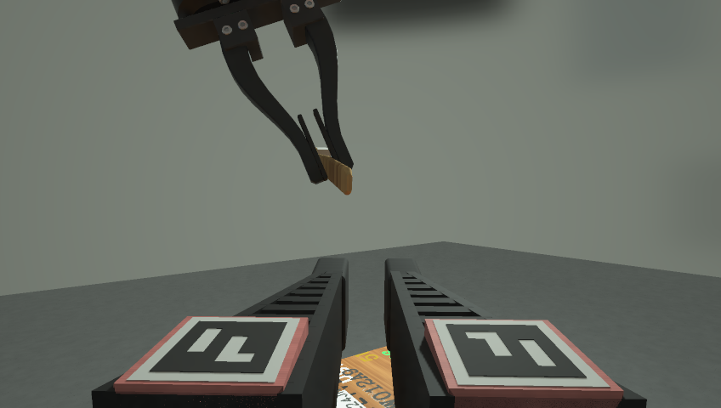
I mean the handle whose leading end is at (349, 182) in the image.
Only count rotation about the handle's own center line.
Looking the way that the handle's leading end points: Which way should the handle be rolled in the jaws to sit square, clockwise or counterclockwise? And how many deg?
21 deg clockwise
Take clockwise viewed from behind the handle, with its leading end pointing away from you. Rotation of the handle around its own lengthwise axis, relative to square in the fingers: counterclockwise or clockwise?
counterclockwise
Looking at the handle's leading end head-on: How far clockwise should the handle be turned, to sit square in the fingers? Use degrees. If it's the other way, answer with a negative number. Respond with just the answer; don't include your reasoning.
-21
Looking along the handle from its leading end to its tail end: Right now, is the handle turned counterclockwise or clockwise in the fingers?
clockwise
